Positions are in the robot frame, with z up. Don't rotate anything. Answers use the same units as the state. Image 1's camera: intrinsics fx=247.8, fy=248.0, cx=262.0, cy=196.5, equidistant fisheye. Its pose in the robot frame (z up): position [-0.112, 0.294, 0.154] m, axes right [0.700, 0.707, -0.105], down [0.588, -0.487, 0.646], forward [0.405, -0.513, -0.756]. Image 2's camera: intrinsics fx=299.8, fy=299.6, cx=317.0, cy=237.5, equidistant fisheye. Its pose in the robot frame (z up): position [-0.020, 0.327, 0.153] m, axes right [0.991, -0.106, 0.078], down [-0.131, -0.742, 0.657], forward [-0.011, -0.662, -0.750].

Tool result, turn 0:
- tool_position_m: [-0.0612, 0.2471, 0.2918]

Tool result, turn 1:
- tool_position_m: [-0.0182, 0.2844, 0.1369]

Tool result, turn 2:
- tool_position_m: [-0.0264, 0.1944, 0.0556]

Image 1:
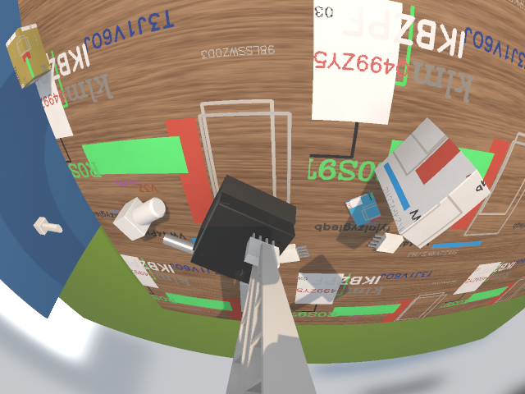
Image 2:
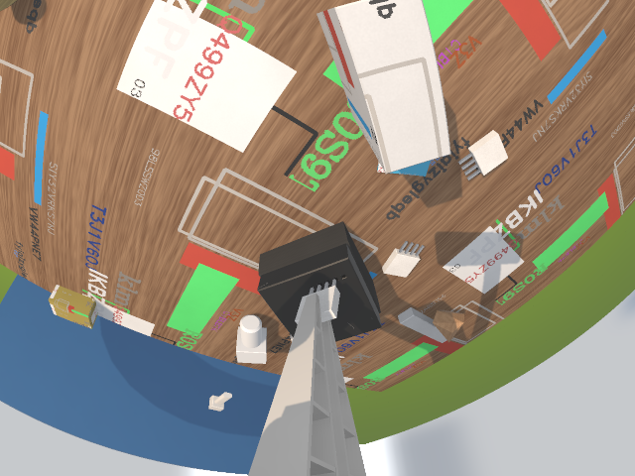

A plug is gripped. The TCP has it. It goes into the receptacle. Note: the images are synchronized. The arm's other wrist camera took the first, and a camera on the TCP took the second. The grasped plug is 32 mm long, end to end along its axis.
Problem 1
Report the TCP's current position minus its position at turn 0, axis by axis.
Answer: [0.0348, -0.0527, -0.2362]
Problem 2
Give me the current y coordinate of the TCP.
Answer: 0.1944 m
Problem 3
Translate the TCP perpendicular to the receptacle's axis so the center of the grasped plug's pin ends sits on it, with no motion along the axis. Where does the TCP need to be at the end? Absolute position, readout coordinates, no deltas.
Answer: [-0.0212, 0.1959, 0.0556]
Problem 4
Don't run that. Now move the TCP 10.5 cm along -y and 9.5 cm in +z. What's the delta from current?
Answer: [0.0000, -0.1050, 0.0950]
